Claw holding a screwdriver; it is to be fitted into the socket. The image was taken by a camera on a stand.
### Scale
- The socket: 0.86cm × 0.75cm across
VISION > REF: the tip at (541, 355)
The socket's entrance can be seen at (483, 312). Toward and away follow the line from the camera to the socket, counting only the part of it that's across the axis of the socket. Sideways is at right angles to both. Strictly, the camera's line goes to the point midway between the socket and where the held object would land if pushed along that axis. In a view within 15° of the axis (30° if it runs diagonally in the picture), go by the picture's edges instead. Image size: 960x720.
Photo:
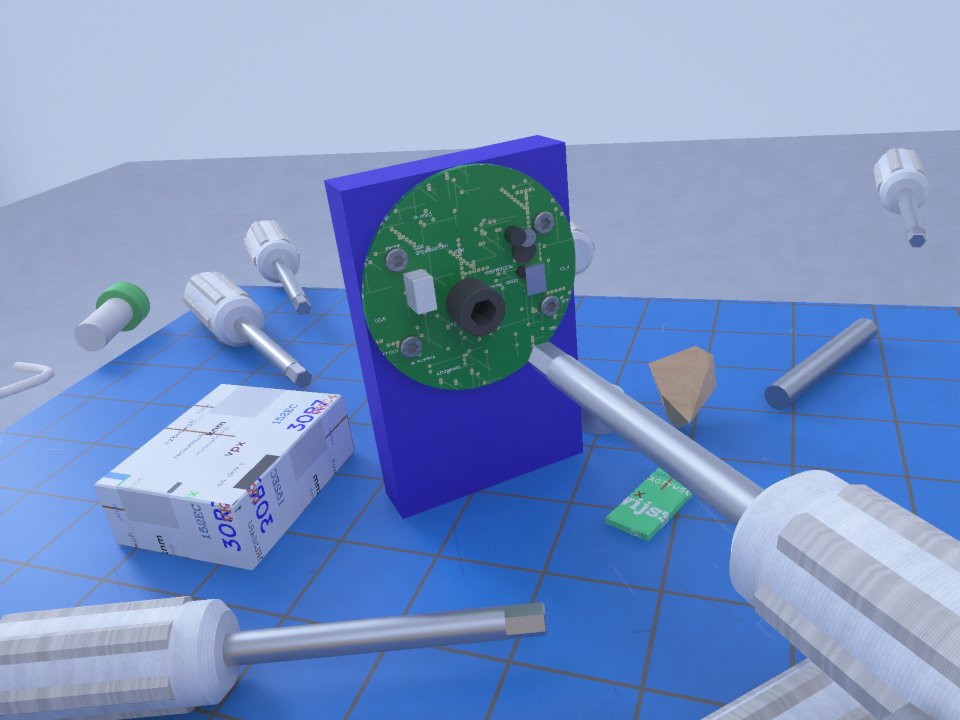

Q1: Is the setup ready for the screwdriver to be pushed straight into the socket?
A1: Yes. It's lined up and straight, so slide it straight in.
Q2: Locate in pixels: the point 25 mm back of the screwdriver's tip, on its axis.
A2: (595, 395)
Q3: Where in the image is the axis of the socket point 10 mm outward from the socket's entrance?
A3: (499, 324)
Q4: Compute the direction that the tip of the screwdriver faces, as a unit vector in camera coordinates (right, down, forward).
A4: [-0.42, -0.37, 0.83]
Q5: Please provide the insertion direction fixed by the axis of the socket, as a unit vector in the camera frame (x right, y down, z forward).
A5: [-0.42, -0.37, 0.83]
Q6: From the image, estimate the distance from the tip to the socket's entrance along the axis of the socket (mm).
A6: 34.0
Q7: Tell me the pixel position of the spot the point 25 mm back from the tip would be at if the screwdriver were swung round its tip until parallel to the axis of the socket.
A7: (595, 395)
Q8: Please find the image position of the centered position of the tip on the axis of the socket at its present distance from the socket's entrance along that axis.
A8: (541, 355)
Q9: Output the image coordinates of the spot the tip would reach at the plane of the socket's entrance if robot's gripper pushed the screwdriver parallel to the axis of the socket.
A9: (483, 313)
